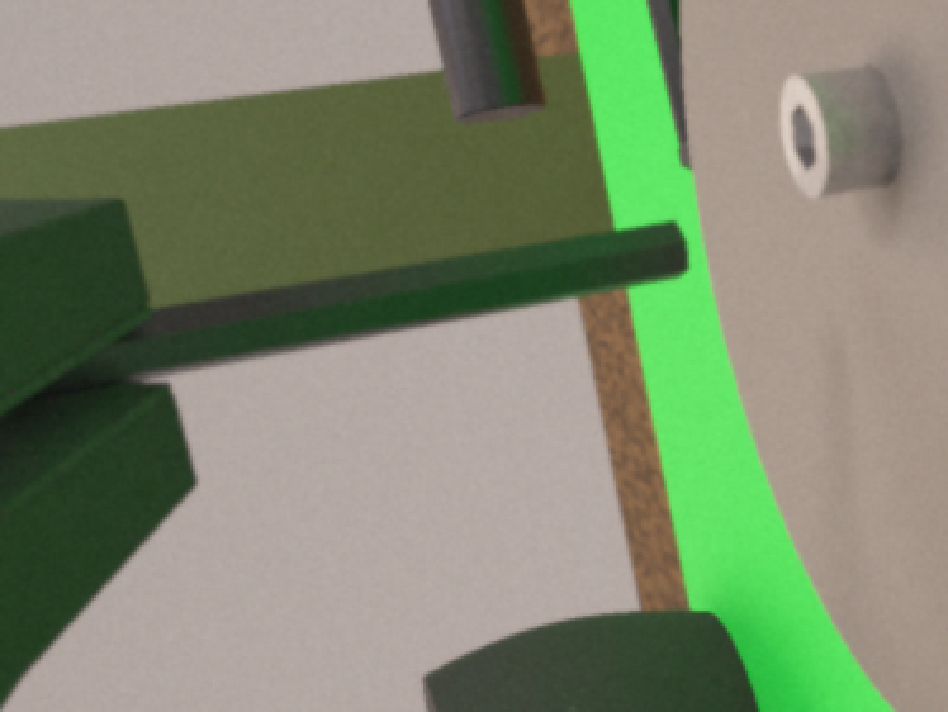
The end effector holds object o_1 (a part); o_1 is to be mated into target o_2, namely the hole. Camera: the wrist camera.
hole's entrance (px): (803,137)
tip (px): (680,248)
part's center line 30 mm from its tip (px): (219,331)
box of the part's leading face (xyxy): [669, 219, 691, 277]
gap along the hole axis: 7 mm
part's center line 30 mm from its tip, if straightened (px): (218,335)
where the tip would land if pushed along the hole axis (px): (771,231)

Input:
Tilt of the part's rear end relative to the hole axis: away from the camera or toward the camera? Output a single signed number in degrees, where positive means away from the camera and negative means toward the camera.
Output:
-5

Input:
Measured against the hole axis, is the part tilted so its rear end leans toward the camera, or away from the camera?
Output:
toward

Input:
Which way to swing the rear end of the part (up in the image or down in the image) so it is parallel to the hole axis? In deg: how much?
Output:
0°

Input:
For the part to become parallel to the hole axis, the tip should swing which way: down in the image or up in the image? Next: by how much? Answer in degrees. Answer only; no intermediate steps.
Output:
0°

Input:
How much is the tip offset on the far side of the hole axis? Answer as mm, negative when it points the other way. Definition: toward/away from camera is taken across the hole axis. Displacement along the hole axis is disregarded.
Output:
+10

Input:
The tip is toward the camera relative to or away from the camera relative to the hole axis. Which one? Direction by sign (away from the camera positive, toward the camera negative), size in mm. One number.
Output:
+10
